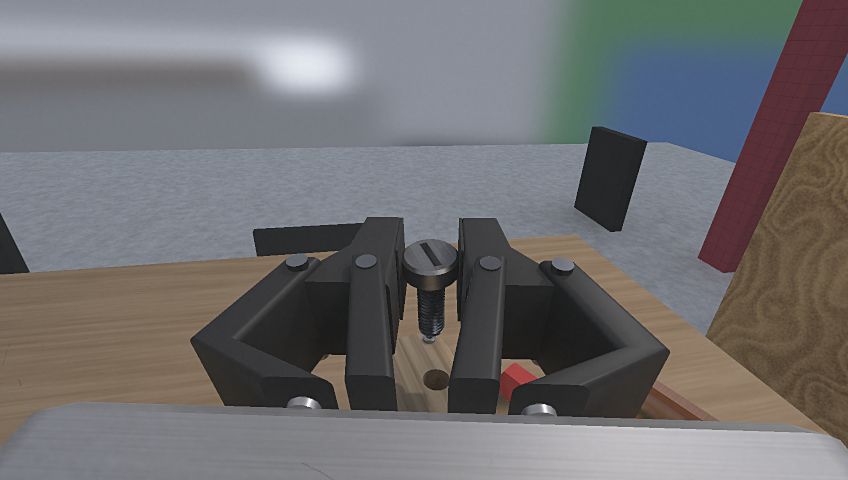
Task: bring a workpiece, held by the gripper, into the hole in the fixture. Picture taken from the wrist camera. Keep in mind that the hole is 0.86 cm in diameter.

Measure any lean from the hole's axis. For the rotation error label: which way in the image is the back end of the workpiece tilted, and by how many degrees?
Left, 3°

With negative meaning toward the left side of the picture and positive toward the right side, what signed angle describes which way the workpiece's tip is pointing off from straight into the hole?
+3°

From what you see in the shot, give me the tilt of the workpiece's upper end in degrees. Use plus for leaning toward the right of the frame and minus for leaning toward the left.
-3°

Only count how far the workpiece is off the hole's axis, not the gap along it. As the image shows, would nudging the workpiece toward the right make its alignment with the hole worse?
No

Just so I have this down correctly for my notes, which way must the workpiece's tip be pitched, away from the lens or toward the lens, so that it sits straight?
Toward

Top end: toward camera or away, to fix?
away

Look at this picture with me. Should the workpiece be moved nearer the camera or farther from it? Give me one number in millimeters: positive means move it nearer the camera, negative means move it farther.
+4.1 mm

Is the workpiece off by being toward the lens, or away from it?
Away from the lens, 4.1 mm.

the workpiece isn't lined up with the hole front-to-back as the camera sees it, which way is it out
back, away from the camera
